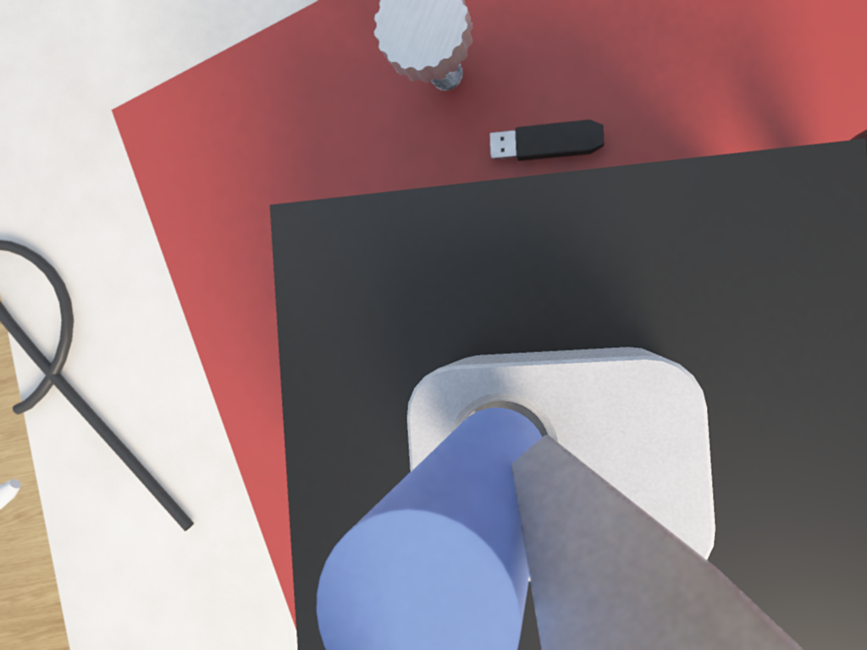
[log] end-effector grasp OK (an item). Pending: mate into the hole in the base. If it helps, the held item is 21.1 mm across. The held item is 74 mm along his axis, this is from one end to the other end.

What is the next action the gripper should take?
It's lined up and straight, so slide it straight in.
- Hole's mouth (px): (502, 448)
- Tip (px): (497, 456)
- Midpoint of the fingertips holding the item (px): (469, 518)
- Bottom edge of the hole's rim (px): (502, 494)
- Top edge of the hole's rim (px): (502, 401)
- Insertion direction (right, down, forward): [0.20, 0.00, 0.98]
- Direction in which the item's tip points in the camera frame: [0.20, 0.00, 0.98]
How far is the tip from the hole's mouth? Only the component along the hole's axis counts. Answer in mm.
Hard to tell when looking along the axis: probably 3 to 19 mm. A look from the side would settle it.
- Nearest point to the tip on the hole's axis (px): (498, 456)
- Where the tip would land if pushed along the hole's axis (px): (501, 448)
